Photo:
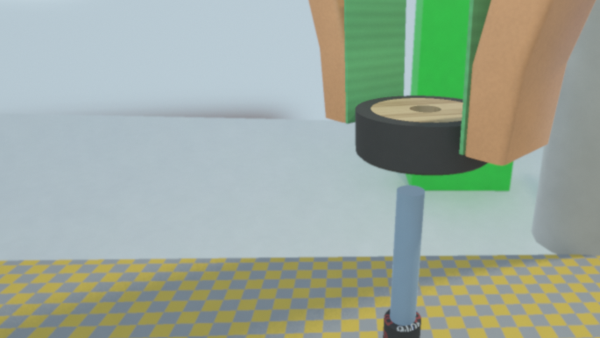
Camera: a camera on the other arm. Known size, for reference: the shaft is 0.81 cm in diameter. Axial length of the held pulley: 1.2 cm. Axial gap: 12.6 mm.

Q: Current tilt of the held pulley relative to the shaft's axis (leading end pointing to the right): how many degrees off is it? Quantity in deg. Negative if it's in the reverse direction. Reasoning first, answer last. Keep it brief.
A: Leading end at (423, 151)
10 mm back along its center line: (425, 115)
If it were straight, that would be at (426, 115)
The difference has a component of 1.1 px to the left
At about 3.78 px/mm, that's 1.1 / 3.78 = 0.3 mm
Its tail end leans asin(0.3 / 10) = 2° that way, so its leading end points to the right
Answer: 2
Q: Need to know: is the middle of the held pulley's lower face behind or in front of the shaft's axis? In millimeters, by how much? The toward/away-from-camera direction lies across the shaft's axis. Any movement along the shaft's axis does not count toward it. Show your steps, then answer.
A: Leading end at (423, 151), shaft at (410, 190)
Gap along the axis ≈ 12.6 mm
Pushed straight on, it lands at (420, 194)
Its miss has a component of 3.0 px toward the viewer
Scale that way ≈ 1.38 px/mm
Offset = 3.0 / 1.38 = 2.2 mm
Answer: in front, 2.2 mm
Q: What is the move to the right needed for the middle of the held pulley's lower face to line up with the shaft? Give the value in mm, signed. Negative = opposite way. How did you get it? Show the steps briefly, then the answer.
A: Leading end at (423, 151), shaft at (410, 190)
Gap along the axis ≈ 12.6 mm
Pushed straight on, it lands at (420, 194)
Its miss has a component of 9.9 px to the right
Scale that way ≈ 3.54 px/mm
Offset = 9.9 / 3.54 = 2.8 mm
Answer: -2.8
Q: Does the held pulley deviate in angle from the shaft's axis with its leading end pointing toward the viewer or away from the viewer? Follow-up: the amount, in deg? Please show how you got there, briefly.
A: Leading end at (423, 151)
10 mm back along its center line: (425, 115)
If it were straight, that would be at (426, 115)
The difference has a component of 0.1 px toward the viewer
At about 0.83 px/mm, that's 0.1 / 0.83 = 0.1 mm
Its tail end leans asin(0.1 / 10) = 1° that way, so its leading end points away from the viewer
Answer: away, 1°
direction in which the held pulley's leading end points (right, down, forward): [-0.02, 0.95, 0.30]
